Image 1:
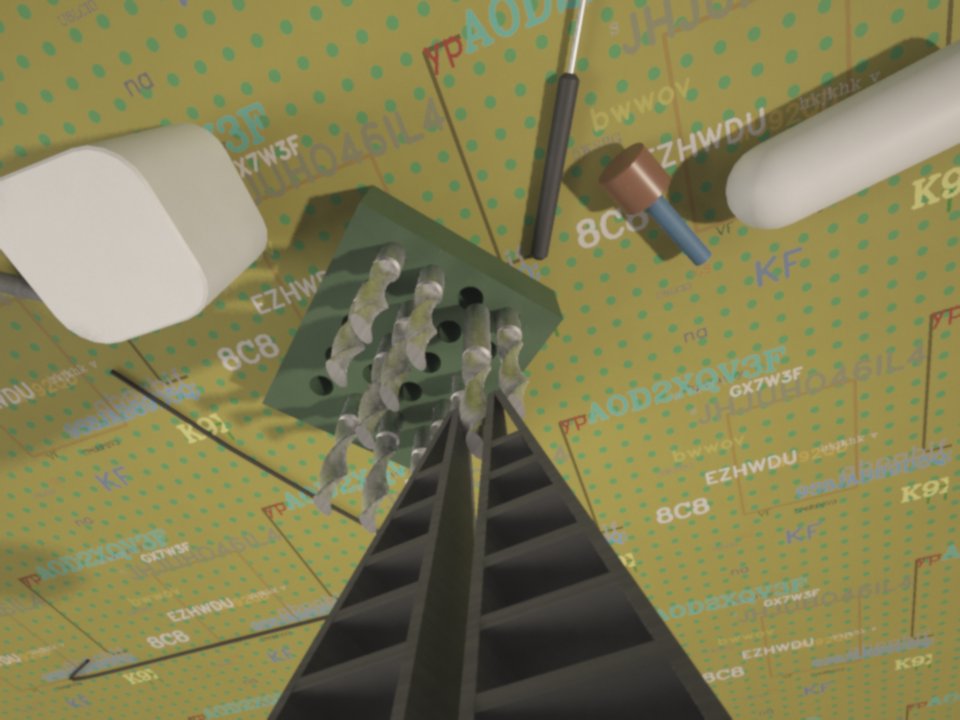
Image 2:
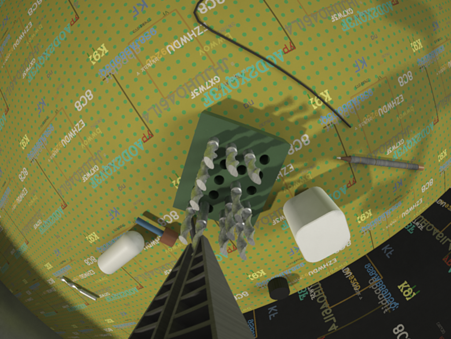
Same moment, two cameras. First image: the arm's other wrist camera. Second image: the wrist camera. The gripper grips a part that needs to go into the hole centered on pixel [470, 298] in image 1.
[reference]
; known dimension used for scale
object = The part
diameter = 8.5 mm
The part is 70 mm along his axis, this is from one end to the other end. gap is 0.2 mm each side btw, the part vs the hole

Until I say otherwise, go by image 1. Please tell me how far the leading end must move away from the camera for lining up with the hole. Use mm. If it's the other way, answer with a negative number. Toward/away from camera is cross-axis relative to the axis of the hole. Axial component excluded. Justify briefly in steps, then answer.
Image 1: leading end at (476, 313), hole at (470, 298)
Image 2: leading end at (204, 204), hole at (208, 208)
Let g be the gap along the axis, d the offset away from image 1's camera, and s the offset to the right in image 1
s ≈ 2.3 mm
In image 1 it looks 5.1 mm out along the axis: 0.4 g + 0.92 d - 0.01 s = 5.1
In image 2 it looks -2.8 mm out along the axis: 0.5 g - 0.82 d + 0.28 s = -2.8
Solving: g = 1.3 mm, d = 5.0 mm
Answer: -5.0

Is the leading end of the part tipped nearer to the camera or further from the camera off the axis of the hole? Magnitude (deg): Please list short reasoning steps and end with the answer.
Leading end at (476, 313)
50 mm back along its center line: (476, 396)
If it were straight, that would be at (476, 396)
The difference has a component of 0.0 px further from the camera
At about 3.2 px/mm, that's 0.0 / 3.2 = 0.0 mm
Its tail end leans asin(0.0 / 50) = 0° that way
Answer: 0 degrees
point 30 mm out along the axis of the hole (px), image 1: (469, 340)
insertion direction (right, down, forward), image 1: [0.00, -0.50, 0.87]
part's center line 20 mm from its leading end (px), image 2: (202, 216)
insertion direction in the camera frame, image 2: [0.00, -0.34, 0.94]
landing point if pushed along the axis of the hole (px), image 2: (204, 204)
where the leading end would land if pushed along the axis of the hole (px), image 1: (476, 312)

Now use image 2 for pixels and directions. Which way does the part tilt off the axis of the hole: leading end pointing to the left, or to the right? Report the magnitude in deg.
0 degrees

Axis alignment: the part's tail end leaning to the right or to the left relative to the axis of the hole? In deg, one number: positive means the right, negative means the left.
0
